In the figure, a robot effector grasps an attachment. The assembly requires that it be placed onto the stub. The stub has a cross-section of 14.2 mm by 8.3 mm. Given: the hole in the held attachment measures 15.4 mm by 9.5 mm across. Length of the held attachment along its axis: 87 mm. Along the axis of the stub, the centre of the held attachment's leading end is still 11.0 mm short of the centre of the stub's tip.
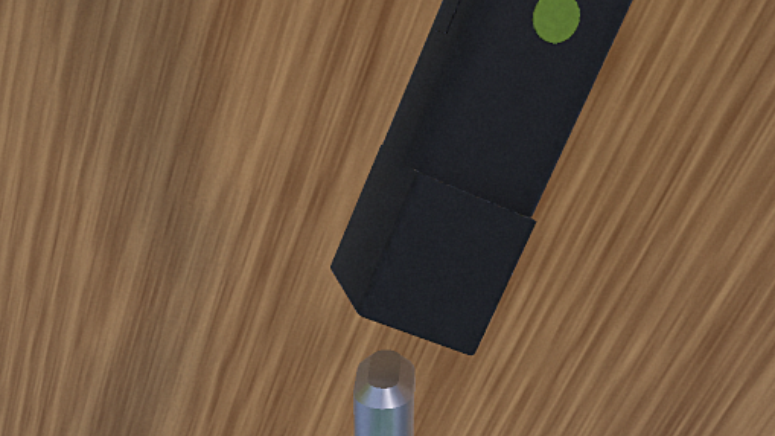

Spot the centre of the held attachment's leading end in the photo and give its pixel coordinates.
(398, 310)
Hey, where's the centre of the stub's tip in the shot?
(384, 368)
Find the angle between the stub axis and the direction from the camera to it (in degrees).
58 degrees
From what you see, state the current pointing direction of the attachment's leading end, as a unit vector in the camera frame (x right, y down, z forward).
[-0.39, 0.88, 0.25]
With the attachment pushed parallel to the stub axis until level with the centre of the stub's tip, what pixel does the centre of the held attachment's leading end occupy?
(397, 380)
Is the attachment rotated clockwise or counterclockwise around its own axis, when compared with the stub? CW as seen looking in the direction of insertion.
counterclockwise
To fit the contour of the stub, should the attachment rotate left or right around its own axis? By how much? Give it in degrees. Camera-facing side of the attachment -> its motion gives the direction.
left, 14 degrees
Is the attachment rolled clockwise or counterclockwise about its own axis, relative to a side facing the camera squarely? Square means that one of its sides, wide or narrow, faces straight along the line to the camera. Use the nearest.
counterclockwise
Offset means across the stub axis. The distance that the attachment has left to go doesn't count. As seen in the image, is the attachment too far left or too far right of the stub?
Too far right
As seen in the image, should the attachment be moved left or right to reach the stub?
Left
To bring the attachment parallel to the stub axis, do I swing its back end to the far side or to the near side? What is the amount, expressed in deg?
near side, 17 degrees
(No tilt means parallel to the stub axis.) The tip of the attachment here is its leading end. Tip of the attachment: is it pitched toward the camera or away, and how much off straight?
Toward, 17°
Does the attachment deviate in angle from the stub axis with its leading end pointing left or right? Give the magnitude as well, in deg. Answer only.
left, 23 degrees
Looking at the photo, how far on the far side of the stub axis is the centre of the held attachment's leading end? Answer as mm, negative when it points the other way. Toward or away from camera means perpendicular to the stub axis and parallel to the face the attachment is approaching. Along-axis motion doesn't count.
-3.0
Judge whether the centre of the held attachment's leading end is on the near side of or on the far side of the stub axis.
near side
